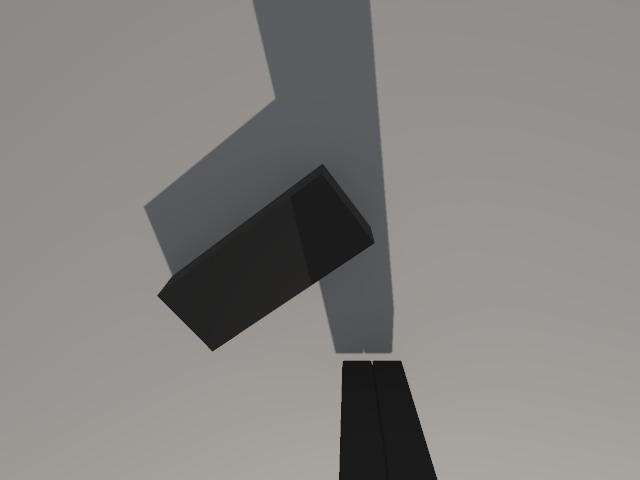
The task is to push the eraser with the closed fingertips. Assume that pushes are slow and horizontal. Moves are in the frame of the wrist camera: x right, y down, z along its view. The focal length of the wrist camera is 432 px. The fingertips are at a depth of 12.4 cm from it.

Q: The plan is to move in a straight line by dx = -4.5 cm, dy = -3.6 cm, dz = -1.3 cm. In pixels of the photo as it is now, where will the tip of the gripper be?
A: [201, 258]

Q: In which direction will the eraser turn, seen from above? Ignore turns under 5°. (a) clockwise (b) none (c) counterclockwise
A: a
